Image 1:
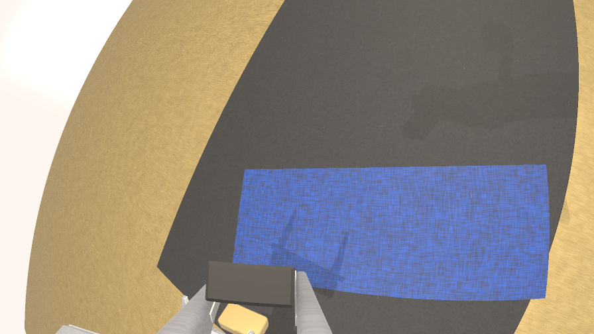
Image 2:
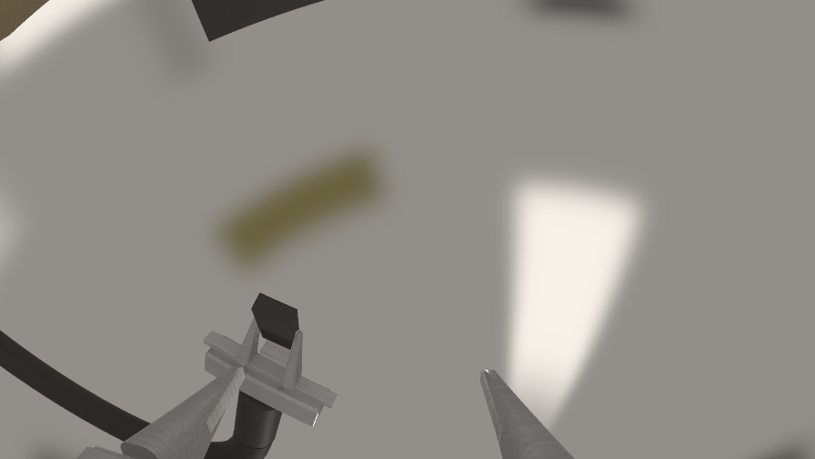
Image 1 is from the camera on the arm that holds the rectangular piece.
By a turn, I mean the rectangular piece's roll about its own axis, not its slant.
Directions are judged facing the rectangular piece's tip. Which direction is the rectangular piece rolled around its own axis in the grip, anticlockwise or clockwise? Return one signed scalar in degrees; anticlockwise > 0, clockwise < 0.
3
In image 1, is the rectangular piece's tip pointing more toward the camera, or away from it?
away
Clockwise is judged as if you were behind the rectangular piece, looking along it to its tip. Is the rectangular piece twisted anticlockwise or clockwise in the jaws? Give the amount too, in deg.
clockwise, 3°
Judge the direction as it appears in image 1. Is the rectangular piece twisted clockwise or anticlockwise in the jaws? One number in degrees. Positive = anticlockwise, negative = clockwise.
-3
